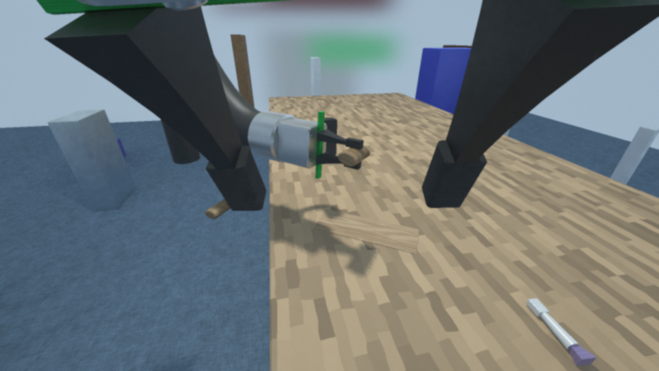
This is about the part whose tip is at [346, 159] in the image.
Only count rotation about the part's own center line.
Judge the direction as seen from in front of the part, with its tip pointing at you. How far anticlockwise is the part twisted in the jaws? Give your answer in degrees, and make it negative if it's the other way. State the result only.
-13
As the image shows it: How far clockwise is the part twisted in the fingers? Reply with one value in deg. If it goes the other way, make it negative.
13
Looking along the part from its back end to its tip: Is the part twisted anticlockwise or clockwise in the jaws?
anticlockwise
